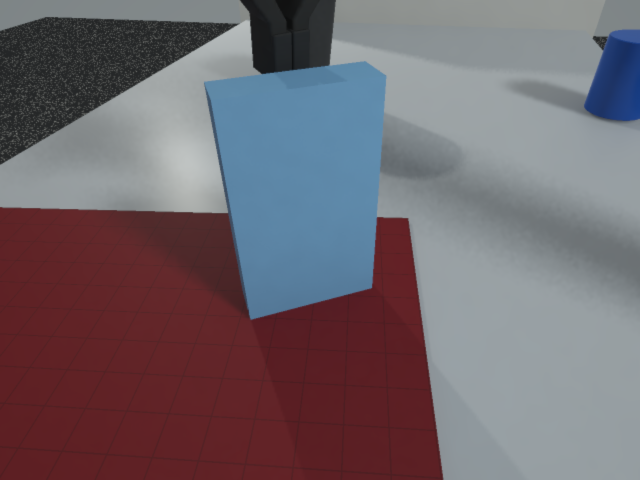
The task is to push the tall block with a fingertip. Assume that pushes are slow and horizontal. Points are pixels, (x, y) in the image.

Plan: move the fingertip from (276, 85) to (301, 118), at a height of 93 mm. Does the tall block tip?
Yes
